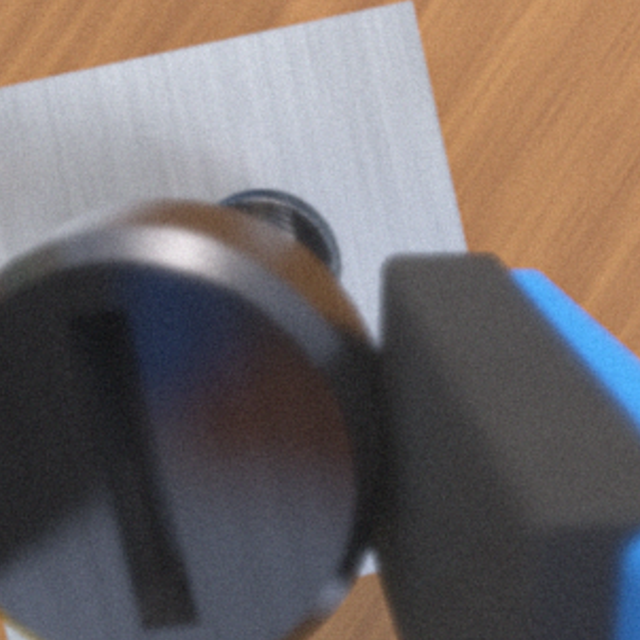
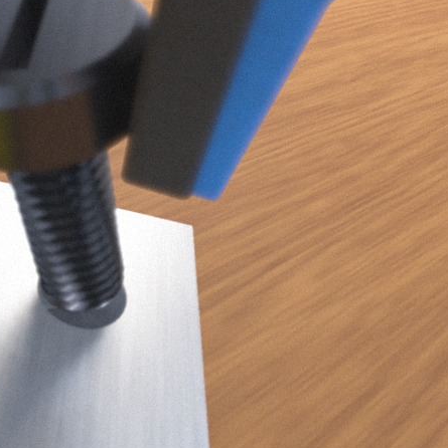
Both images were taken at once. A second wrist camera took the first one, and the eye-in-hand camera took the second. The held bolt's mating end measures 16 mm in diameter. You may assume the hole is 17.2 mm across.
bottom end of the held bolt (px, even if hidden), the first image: x=261, y=270
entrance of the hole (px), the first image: x=262, y=269
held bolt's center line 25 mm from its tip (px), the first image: x=215, y=343
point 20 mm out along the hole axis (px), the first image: x=298, y=291
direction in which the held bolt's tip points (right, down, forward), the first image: [0.20, -0.13, 0.97]
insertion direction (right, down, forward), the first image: [-0.11, 0.02, 0.99]
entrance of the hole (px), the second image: x=82, y=289
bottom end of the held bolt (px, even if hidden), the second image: x=82, y=279
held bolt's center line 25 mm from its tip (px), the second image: x=60, y=179
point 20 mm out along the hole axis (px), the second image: x=107, y=213
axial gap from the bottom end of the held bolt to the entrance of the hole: 2.6 mm
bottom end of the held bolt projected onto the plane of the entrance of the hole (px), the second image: x=79, y=288
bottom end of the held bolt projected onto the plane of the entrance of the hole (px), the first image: x=257, y=267
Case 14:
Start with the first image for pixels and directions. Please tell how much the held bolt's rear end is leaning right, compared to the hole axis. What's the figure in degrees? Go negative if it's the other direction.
-18
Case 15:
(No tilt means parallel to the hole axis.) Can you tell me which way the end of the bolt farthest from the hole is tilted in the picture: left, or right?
Left
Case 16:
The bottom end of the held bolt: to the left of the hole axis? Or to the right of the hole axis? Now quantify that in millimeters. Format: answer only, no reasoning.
left, 0.5 mm
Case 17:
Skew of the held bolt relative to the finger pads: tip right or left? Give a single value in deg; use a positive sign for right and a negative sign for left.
14
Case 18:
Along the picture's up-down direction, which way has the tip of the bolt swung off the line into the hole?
Upward
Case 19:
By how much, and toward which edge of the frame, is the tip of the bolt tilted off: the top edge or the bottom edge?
8° toward the top edge
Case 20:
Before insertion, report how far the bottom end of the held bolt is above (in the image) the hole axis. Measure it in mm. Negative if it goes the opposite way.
0.2
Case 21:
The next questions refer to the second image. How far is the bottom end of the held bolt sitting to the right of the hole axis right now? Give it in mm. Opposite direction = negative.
-0.5
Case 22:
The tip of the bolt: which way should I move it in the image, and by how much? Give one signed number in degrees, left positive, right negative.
19°
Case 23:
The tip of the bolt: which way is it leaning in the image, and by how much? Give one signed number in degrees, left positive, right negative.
-19°
